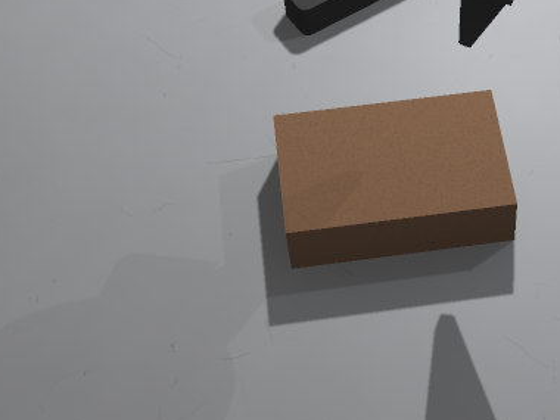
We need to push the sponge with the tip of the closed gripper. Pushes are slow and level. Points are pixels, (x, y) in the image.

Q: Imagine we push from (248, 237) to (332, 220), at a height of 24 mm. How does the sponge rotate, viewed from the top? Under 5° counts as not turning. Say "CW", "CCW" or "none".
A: CCW

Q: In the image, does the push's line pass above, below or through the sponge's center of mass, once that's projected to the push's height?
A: Below it

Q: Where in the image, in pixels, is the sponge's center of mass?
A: (393, 177)
